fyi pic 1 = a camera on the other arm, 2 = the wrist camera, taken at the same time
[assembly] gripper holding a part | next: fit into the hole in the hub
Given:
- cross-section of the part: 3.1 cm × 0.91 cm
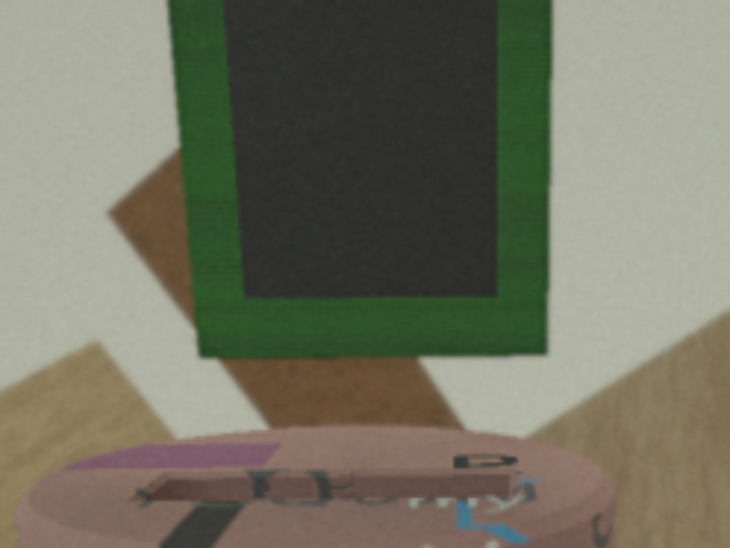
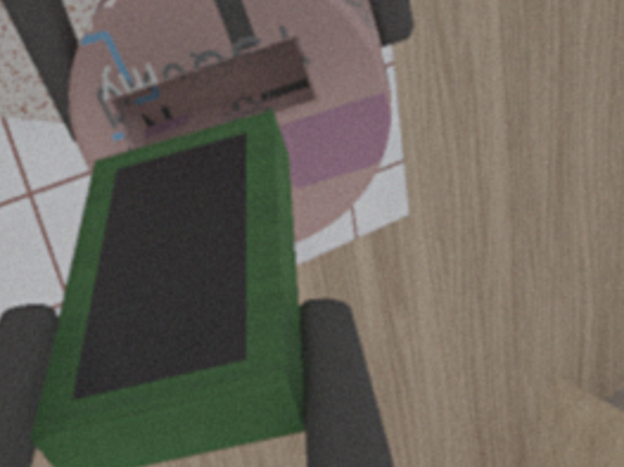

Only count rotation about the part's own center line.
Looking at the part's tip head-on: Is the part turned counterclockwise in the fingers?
No
